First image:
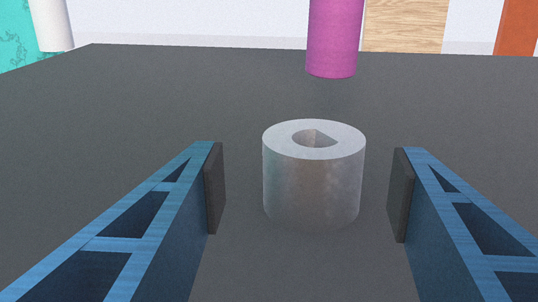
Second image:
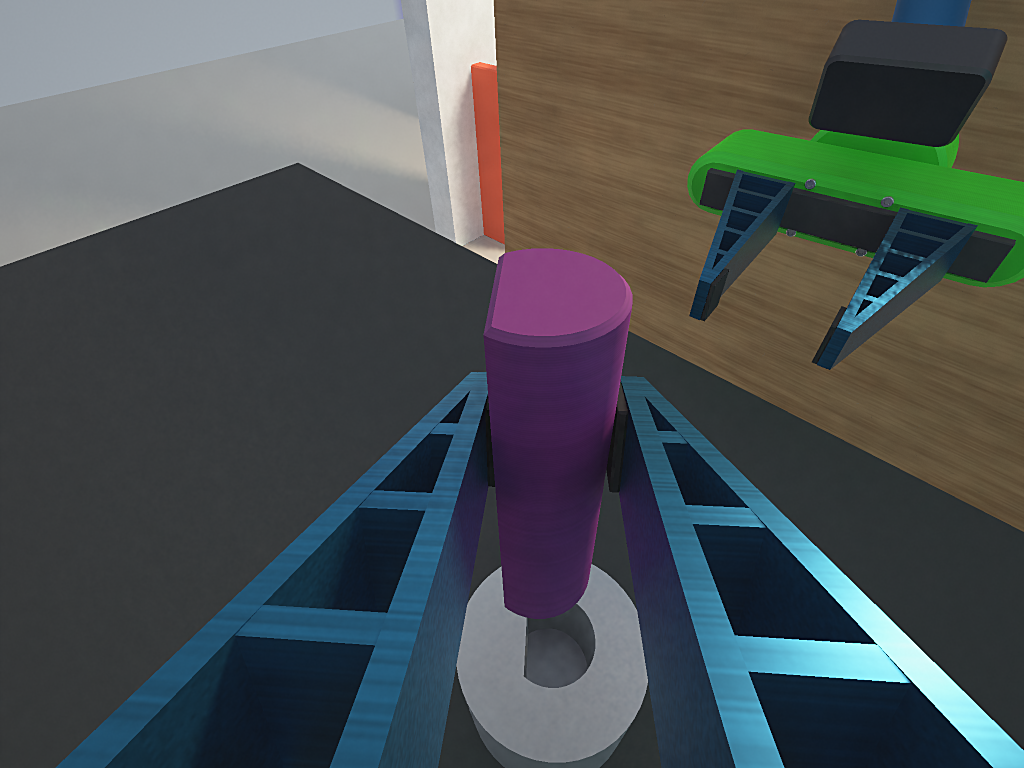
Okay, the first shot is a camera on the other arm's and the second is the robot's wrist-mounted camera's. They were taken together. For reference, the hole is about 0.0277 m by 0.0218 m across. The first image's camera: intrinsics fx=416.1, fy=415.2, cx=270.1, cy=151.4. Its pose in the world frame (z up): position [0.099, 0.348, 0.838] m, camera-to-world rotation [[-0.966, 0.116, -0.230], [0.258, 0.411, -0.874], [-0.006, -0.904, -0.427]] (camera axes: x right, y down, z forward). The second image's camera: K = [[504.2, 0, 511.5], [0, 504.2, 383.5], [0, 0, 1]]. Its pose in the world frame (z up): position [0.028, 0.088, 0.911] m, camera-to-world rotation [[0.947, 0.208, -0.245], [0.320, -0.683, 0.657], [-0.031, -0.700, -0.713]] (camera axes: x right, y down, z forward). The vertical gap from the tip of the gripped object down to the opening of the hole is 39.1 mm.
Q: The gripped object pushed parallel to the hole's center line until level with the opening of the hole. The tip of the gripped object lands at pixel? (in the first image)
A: [326, 138]
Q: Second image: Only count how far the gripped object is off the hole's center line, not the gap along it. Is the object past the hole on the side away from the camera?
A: Yes
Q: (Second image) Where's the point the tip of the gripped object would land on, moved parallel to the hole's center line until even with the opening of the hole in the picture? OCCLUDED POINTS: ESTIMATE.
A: [536, 622]
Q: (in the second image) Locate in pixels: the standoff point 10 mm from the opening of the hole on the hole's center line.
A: [551, 626]
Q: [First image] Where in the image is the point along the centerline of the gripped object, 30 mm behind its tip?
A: [336, 13]
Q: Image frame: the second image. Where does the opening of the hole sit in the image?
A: [551, 638]
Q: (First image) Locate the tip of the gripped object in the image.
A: [330, 72]
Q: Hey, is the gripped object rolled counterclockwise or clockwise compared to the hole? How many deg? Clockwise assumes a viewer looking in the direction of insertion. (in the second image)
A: 0 degrees
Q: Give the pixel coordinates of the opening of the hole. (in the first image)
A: [315, 137]
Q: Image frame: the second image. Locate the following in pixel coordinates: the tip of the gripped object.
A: [537, 568]
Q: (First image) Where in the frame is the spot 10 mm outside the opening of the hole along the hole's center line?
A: [316, 121]
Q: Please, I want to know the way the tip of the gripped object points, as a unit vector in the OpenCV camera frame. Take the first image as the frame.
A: [-0.02, 0.88, 0.48]
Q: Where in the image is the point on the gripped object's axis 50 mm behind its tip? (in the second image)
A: [539, 443]
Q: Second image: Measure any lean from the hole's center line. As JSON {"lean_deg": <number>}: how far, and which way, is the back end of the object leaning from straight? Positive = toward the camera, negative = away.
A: {"lean_deg": -4}
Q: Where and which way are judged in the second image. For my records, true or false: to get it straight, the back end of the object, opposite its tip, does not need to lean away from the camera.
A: True
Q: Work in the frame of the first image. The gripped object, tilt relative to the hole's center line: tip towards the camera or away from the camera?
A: Away
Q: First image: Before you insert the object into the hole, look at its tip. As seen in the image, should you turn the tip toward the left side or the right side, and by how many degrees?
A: The right side, 2 degrees
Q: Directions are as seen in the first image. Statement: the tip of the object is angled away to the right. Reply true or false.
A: false
